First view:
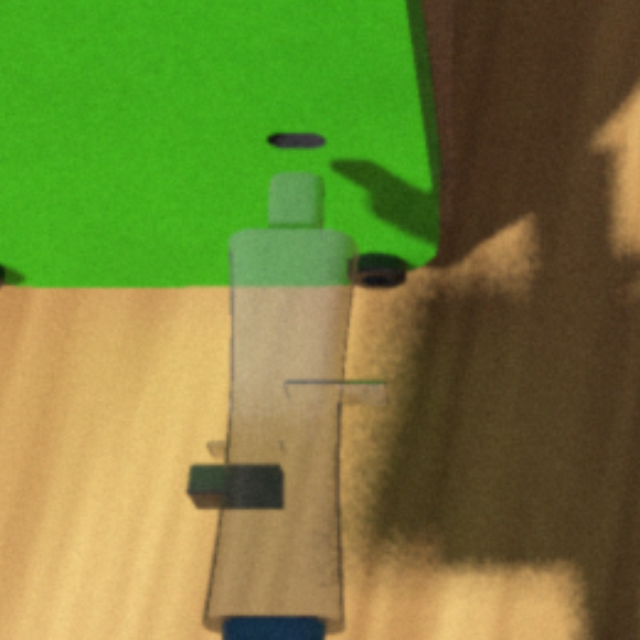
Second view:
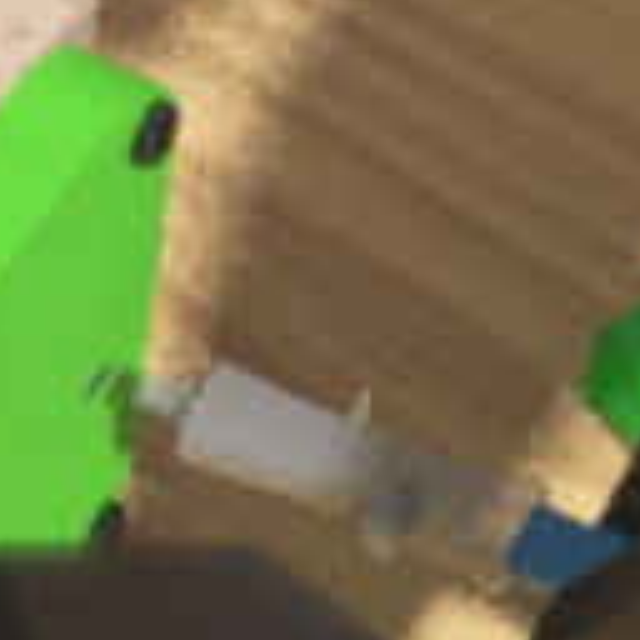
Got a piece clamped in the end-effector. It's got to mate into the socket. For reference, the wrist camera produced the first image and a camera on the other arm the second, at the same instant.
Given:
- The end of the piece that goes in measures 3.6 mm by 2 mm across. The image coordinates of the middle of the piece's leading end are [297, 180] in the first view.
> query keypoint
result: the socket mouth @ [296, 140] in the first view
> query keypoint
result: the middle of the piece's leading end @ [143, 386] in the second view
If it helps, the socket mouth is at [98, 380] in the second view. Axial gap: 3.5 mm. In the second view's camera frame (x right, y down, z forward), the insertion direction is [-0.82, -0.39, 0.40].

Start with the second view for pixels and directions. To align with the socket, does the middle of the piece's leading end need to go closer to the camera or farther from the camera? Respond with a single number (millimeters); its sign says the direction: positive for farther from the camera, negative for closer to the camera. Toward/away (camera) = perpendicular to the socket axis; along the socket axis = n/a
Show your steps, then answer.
The second view: tip at [143, 386], socket at [98, 380]
The first view: tip at [297, 180], socket at [296, 140]
Let g be the gap along the axis, d the offset away from the second view's camera, and s the offset downward in the second view
s ≈ -1.1 mm
In the second view it looks 3.2 mm out along the axis: 0.97 g + 0.25 d = 3.2
In the first view it looks 0.2 mm across the axis (right is positive): 0.7 d - 0.71 s = 0.2
Solving: g = 3.5 mm, d = -0.8 mm
So: 0.8
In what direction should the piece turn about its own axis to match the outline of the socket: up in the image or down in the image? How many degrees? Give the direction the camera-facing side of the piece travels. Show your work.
Across its tip, its midline runs from [131, 402] to [154, 371]
Matched to the socket, that would run from [131, 402] to [154, 370]
So it's rolled about 1° up in the image
So: down, 1°
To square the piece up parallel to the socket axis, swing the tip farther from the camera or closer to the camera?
closer
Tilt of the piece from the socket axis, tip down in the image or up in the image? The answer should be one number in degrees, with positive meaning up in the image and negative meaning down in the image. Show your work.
Tip at [143, 386]
30 mm back along its center line: [527, 540]
If it were straight, that would be at [520, 576]
The difference has a component of 34.8 px up in the image
At about 14.34 px/mm, that's 34.8 / 14.34 = 2.4 mm
Its back end leans asin(2.4 / 30) = 5° that way, so its tip points down in the image
So: -5
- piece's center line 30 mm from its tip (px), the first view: [274, 629]
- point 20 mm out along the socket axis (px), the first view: [286, 429]
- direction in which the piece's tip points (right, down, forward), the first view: [0.00, -0.94, 0.35]
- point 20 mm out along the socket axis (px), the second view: [340, 502]
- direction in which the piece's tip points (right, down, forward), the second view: [-0.82, -0.30, 0.49]
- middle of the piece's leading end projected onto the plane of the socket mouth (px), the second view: [102, 366]
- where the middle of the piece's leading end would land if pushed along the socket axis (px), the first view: [299, 131]
